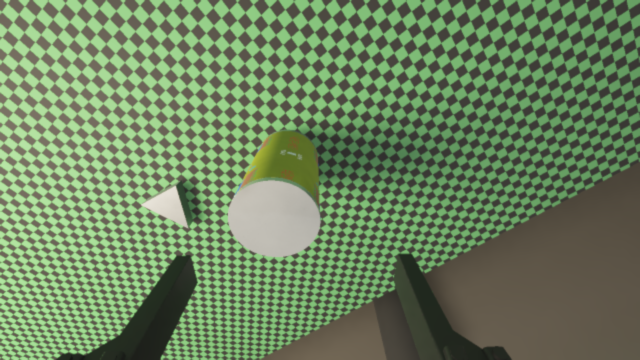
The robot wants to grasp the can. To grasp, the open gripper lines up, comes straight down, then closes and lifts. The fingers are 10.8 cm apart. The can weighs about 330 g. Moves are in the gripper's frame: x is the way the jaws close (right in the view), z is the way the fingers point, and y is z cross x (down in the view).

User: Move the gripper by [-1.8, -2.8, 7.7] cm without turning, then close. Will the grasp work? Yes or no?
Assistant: No

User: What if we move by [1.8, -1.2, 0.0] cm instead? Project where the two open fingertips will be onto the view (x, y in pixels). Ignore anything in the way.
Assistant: [225, 251] and [433, 249]

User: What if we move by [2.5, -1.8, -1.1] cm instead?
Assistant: [231, 258] and [457, 256]

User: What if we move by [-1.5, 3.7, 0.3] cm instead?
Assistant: [183, 312] and [362, 309]

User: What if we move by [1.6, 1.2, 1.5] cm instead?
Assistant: [235, 265] and [412, 264]

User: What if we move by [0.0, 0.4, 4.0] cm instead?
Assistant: [218, 230] and [379, 229]

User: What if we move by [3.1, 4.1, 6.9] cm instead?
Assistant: [275, 245] and [404, 244]

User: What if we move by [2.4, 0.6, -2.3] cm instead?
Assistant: [230, 314] and [457, 311]

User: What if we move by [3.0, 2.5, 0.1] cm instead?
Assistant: [255, 300] and [439, 298]
